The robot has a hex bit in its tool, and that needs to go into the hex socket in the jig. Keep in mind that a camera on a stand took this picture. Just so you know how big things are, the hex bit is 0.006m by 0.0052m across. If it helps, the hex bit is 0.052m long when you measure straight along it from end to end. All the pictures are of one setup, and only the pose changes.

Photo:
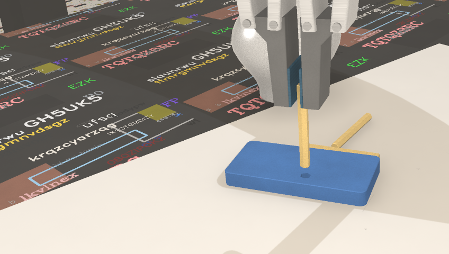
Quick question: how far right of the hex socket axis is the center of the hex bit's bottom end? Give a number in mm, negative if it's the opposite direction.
0
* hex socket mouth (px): (305, 175)
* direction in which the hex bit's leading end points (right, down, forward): [0.09, 0.89, 0.44]
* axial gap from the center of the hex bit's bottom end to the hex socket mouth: 7 mm

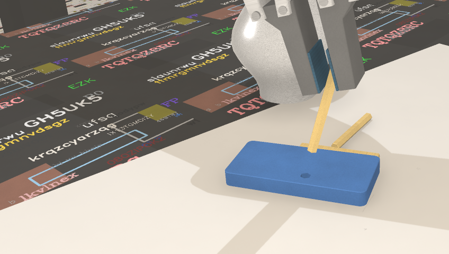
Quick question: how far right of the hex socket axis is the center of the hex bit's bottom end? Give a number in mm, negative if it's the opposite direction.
+4
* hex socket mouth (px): (305, 175)
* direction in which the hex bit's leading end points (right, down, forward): [-0.16, 0.84, 0.52]
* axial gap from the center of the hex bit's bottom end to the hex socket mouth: 21 mm

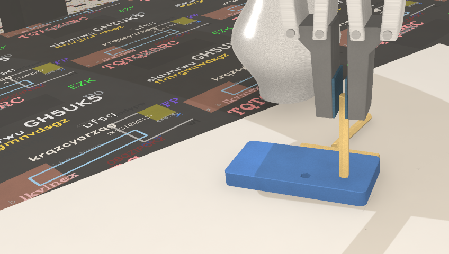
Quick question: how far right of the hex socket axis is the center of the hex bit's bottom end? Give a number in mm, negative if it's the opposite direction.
+22
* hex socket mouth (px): (305, 175)
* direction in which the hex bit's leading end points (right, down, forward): [0.09, 0.88, 0.48]
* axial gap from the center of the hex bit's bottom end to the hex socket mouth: 3 mm

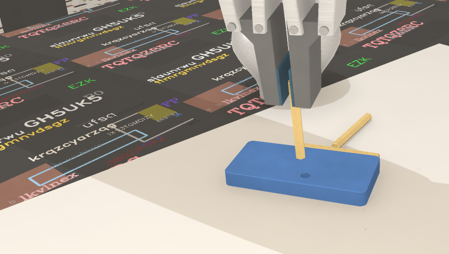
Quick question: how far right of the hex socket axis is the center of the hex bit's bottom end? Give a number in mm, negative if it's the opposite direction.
-2
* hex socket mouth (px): (305, 175)
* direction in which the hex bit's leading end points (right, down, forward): [0.15, 0.82, 0.55]
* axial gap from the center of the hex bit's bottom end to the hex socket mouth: 12 mm

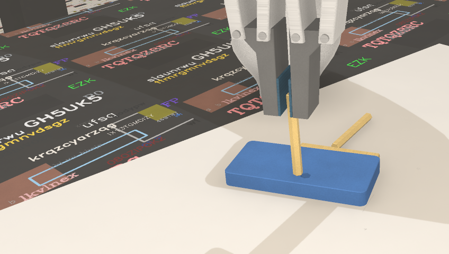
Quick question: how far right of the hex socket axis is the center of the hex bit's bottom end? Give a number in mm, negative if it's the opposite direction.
-4
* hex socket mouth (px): (305, 175)
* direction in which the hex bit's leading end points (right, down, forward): [0.13, 0.90, 0.43]
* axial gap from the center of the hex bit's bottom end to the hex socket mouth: 0 mm

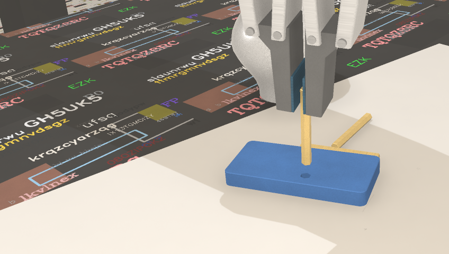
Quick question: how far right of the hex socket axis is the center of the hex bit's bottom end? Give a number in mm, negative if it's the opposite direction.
+1
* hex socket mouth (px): (305, 175)
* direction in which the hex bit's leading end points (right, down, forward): [0.09, 0.81, 0.57]
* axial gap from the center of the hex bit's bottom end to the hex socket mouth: 7 mm

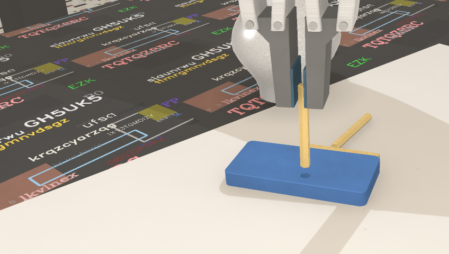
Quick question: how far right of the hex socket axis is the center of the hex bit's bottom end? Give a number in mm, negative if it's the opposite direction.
0
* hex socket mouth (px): (305, 175)
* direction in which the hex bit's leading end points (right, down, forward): [0.08, 0.89, 0.44]
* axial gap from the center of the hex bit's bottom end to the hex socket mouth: 7 mm

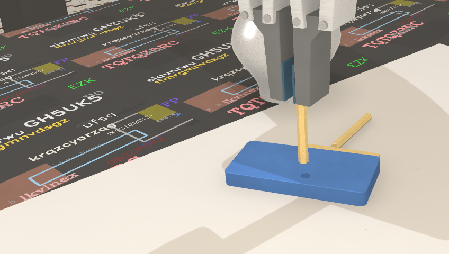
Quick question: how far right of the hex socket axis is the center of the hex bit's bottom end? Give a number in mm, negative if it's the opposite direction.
-1
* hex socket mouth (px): (305, 175)
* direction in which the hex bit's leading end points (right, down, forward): [0.09, 0.89, 0.44]
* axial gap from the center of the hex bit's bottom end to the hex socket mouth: 9 mm
